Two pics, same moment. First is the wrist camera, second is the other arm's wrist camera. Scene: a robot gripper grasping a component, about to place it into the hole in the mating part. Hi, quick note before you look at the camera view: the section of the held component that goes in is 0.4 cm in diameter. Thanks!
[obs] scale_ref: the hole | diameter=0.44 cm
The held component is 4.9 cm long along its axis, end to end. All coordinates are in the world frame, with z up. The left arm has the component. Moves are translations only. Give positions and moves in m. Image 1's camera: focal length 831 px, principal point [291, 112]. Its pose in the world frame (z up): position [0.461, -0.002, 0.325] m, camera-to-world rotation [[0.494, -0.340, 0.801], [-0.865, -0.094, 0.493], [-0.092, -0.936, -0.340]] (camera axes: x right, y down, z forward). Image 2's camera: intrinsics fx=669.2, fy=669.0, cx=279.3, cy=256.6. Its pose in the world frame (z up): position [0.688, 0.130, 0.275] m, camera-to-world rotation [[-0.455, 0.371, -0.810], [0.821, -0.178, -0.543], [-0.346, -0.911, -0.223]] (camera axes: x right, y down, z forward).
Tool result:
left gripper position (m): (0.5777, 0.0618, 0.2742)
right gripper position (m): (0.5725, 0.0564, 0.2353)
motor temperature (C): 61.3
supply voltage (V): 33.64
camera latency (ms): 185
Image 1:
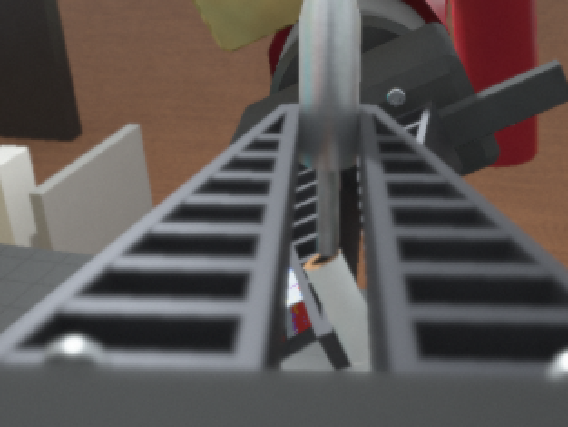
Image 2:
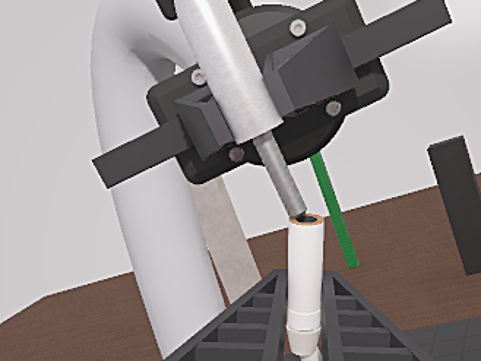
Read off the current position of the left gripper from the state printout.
(0.5777, 0.0618, 0.2742)
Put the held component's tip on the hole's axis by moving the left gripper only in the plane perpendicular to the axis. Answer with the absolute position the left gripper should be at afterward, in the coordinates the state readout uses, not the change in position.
(0.5774, 0.0631, 0.2736)
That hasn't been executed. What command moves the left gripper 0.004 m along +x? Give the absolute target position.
(0.5817, 0.0618, 0.2742)
